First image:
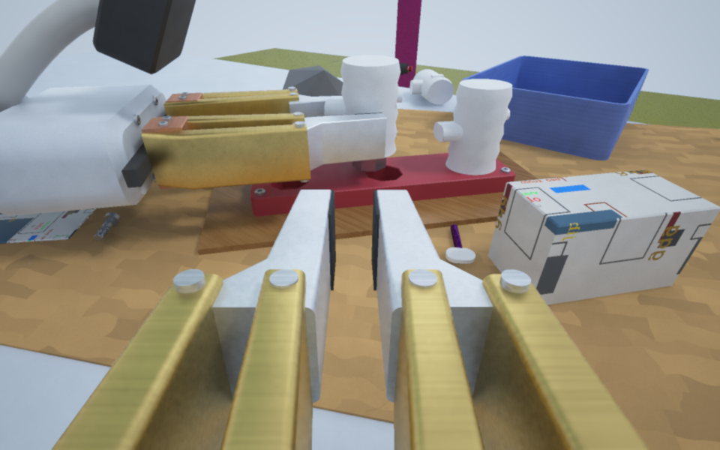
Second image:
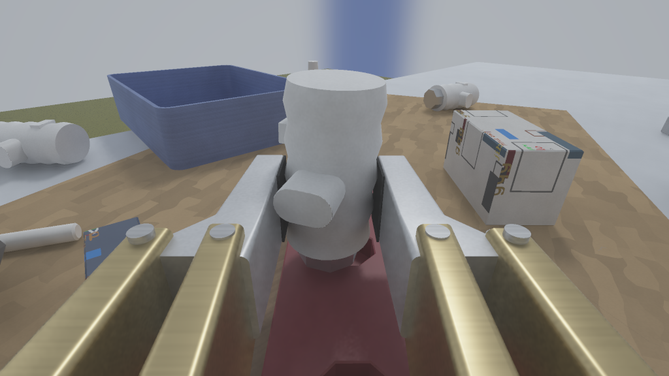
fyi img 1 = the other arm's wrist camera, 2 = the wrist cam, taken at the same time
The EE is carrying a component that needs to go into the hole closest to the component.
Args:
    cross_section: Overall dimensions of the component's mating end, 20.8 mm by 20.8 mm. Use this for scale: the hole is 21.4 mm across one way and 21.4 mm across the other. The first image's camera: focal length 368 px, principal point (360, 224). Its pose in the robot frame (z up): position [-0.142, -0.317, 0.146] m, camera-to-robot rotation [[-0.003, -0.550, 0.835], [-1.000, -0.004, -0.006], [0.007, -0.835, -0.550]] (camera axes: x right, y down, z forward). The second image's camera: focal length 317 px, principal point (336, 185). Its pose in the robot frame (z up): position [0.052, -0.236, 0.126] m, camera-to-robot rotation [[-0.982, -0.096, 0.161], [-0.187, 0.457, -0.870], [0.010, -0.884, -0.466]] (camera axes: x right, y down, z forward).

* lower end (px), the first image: (369, 163)
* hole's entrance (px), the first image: (383, 172)
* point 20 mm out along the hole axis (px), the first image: (385, 141)
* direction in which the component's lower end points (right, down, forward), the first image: [0.01, 0.81, 0.59]
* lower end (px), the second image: (327, 251)
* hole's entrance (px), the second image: (345, 245)
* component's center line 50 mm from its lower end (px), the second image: (334, 116)
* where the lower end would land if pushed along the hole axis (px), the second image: (327, 258)
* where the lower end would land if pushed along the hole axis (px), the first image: (369, 168)
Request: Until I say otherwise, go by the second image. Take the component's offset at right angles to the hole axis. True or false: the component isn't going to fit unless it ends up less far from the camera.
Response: False
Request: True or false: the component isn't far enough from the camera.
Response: True
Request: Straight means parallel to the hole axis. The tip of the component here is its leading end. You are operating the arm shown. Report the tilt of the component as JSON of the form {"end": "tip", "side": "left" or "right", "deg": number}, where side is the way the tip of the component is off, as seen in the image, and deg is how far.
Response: {"end": "tip", "side": "left", "deg": 3}
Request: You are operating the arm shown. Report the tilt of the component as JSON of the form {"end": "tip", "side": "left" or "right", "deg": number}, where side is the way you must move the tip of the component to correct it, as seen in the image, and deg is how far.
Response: {"end": "tip", "side": "right", "deg": 3}
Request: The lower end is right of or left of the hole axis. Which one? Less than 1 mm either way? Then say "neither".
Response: left
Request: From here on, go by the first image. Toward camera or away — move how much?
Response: 5 mm toward the camera.
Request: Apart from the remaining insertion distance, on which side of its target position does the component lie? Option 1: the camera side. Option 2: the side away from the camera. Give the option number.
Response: 2
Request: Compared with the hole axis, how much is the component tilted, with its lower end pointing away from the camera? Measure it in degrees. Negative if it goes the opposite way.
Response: 3
